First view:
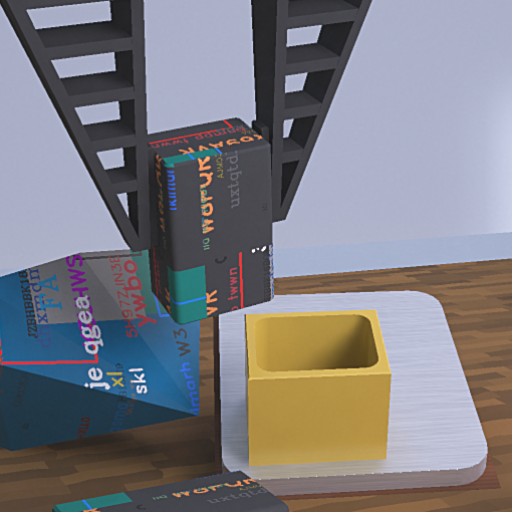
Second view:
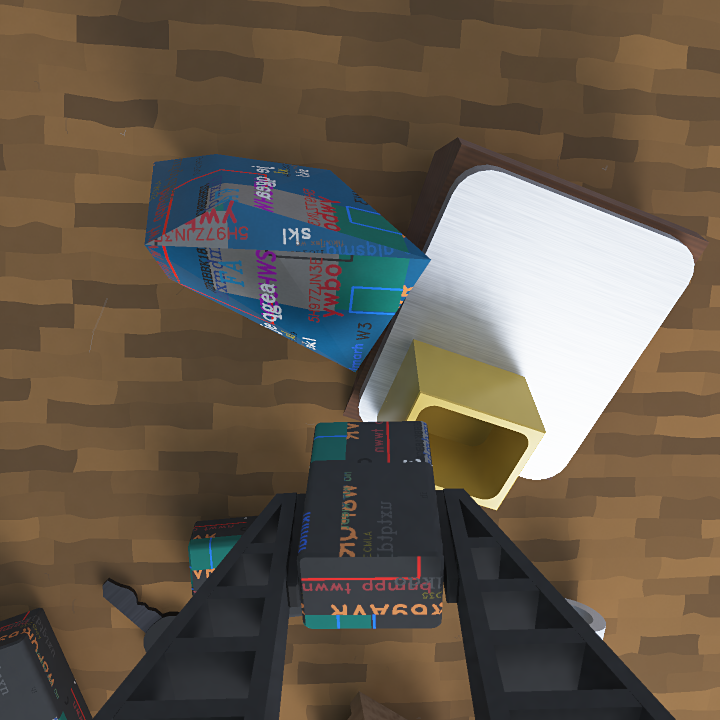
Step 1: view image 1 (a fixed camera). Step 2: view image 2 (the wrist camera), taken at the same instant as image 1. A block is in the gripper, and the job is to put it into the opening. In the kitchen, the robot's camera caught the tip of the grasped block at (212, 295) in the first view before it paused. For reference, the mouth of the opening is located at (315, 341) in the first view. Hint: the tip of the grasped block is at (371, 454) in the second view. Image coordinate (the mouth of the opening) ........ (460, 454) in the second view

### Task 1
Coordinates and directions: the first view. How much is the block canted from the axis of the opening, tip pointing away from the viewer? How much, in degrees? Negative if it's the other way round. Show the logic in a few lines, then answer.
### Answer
Tip at (212, 295)
30 mm back along its center line: (207, 200)
If it were straight, that would be at (209, 201)
The difference has a component of 1.2 px away from the viewer
At about 1.75 px/mm, that's 1.2 / 1.75 = 0.7 mm
Its tail end leans asin(0.7 / 30) = 1° that way, so its tip points toward the viewer
Answer: -1

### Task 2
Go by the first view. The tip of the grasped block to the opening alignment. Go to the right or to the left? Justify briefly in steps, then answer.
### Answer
Tip at (212, 295), opening at (315, 341)
Gap along the axis ≈ 15.8 mm
Pushed straight in, it lands at (214, 341)
Its miss has a component of 101.3 px to the left
Scale that way ≈ 3.47 px/mm
Offset = 101.3 / 3.47 = 29.2 mm
Answer: right

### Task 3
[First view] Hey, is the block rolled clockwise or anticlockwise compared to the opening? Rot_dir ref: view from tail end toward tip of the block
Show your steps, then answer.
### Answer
Across its tip, its midline runs from (165, 307) to (258, 283)
Matched to the opening, that would run from (162, 297) to (262, 293)
So it's rolled about 22° anticlockwise
Answer: anticlockwise

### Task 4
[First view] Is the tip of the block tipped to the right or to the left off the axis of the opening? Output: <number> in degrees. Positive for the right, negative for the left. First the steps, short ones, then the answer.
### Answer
Tip at (212, 295)
30 mm back along its center line: (207, 200)
If it were straight, that would be at (209, 201)
The difference has a component of 2.2 px to the left
At about 3.74 px/mm, that's 2.2 / 3.74 = 0.6 mm
Its tail end leans asin(0.6 / 30) = 1° that way, so its tip points to the right
Answer: 1

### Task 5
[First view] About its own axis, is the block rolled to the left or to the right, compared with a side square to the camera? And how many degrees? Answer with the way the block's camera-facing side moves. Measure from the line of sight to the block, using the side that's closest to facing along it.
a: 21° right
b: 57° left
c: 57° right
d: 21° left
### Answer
a
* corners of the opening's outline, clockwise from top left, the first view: (253, 318), (368, 313), (380, 367), (257, 372)
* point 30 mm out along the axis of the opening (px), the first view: (317, 252)
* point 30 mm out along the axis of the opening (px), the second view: (474, 526)
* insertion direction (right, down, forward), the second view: [0.01, -0.50, 0.87]
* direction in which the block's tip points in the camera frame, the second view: [0.02, -0.47, 0.88]
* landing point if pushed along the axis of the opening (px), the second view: (371, 420)
